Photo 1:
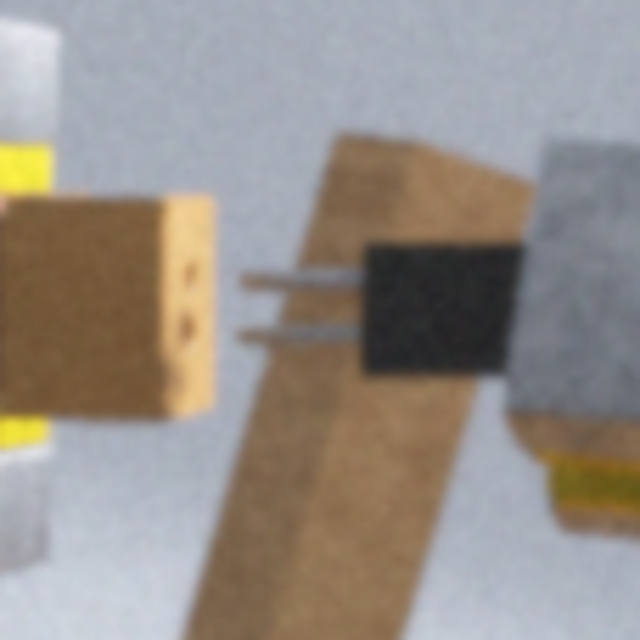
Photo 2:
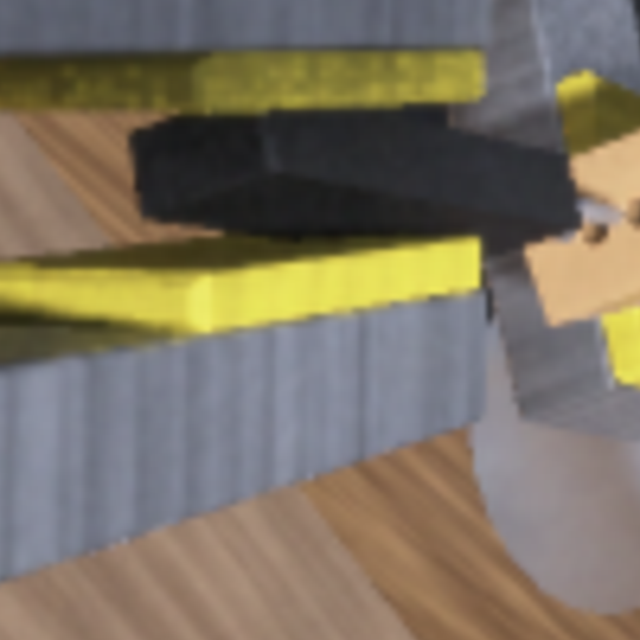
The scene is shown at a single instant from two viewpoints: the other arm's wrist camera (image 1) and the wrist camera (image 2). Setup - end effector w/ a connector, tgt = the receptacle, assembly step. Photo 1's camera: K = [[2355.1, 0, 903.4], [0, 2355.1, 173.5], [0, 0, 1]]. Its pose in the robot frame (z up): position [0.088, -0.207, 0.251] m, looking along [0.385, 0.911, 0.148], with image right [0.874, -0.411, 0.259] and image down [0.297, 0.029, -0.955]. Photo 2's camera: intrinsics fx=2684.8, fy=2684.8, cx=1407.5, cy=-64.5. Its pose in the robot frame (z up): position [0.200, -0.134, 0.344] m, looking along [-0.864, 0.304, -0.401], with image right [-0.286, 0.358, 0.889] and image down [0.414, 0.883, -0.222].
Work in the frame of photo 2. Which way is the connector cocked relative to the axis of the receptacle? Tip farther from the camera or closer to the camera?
Closer
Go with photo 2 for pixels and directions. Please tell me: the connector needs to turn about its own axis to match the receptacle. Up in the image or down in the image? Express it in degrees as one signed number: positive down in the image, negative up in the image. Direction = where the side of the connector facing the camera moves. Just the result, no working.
-3
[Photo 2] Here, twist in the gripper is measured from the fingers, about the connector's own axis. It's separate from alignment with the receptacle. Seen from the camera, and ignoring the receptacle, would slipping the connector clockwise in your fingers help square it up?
Yes
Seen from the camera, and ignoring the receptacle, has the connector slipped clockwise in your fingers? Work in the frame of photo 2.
No
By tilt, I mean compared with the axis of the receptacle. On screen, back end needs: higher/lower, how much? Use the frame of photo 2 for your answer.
Lower, 9°
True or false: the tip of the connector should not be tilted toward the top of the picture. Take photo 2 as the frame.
False
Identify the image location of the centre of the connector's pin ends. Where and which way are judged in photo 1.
(241, 307)
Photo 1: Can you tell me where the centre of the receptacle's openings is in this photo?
(190, 306)
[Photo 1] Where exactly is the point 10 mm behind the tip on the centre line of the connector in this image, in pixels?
(451, 309)
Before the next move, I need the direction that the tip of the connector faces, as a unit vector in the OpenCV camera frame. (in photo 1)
[-0.99, 0.00, 0.15]
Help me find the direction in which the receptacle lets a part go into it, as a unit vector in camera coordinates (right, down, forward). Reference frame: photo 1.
[-1.00, -0.01, -0.01]
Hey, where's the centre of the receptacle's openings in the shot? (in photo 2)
(613, 221)
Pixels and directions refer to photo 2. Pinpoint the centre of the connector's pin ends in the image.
(591, 224)
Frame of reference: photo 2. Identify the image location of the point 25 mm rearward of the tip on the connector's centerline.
(268, 164)
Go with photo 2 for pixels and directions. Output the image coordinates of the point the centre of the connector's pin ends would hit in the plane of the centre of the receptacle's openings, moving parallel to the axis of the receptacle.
(613, 221)
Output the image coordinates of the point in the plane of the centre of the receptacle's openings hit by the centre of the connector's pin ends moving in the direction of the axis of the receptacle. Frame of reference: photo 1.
(190, 306)
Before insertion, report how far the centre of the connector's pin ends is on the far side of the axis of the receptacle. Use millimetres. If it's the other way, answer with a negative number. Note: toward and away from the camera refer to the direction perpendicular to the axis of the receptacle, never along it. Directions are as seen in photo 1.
0.0
